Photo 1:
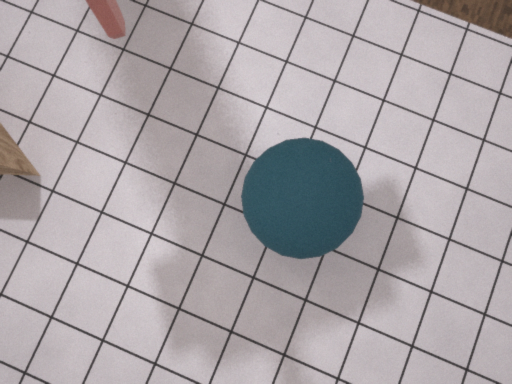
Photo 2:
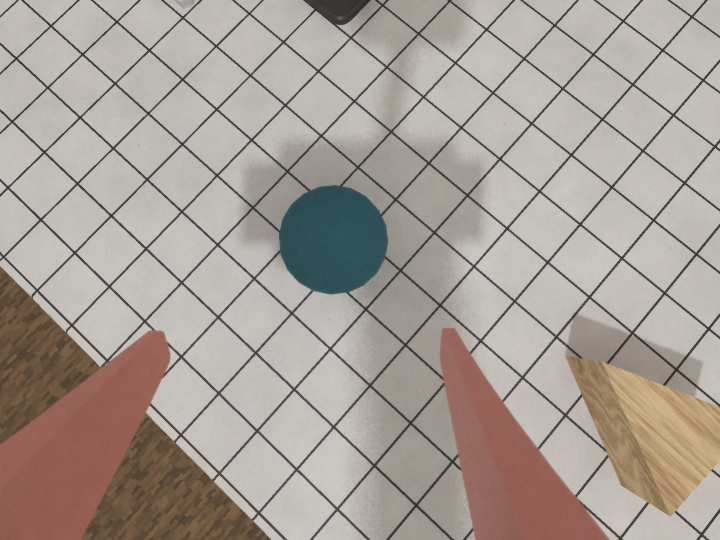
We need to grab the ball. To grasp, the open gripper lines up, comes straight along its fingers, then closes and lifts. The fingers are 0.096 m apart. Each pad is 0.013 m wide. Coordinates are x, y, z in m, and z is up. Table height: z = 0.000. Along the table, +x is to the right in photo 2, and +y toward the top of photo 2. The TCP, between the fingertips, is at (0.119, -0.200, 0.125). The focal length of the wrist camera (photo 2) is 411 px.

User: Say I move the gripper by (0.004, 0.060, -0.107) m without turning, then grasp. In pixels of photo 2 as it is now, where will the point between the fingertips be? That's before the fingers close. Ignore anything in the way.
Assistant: (338, 238)

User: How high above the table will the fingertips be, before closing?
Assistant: 0.019 m

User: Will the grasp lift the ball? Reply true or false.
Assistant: true
